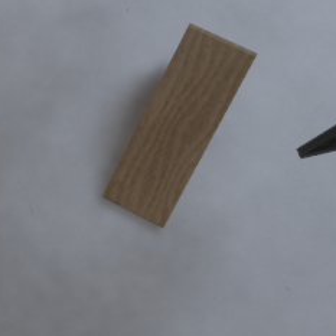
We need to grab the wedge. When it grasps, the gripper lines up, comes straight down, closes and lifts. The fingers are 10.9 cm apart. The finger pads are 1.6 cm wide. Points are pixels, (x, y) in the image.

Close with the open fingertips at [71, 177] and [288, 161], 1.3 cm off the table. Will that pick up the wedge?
No
